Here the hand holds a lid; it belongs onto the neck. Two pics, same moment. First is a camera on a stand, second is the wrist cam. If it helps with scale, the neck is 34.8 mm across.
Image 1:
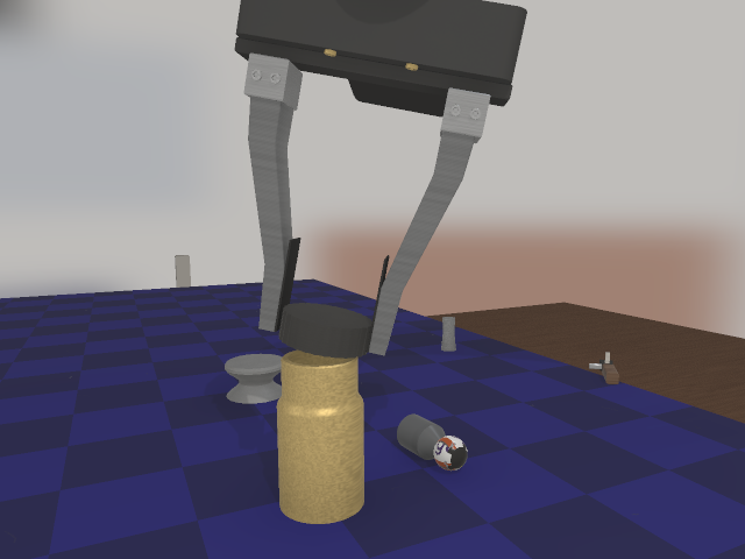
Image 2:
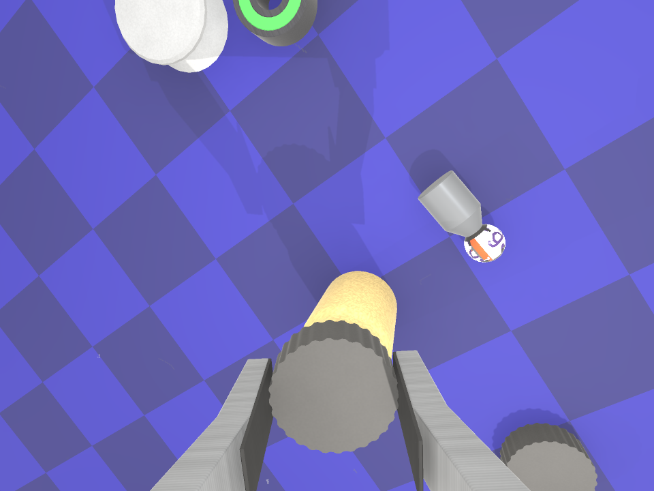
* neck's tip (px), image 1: (319, 356)
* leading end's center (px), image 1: (323, 342)
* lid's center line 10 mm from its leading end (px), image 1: (327, 322)
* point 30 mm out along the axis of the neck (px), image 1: (318, 290)
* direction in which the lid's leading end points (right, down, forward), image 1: [-0.19, 0.97, 0.15]
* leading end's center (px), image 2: (333, 374)
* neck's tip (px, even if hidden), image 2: (334, 378)
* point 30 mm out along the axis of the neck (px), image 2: (314, 435)
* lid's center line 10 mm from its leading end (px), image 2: (333, 391)
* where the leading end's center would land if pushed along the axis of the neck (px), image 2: (336, 367)
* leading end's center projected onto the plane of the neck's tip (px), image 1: (324, 353)
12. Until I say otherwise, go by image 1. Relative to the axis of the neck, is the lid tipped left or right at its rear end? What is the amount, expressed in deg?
right, 11°
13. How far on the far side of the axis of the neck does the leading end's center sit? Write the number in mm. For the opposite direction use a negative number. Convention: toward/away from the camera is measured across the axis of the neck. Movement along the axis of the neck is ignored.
+4
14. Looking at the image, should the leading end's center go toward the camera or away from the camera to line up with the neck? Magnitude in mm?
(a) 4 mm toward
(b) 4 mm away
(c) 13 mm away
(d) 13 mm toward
a
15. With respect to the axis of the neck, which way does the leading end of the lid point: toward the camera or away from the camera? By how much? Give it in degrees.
away, 3°
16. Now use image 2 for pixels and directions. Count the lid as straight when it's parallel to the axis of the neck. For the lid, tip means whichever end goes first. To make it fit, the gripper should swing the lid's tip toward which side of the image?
Right
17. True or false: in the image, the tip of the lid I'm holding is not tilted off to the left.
False
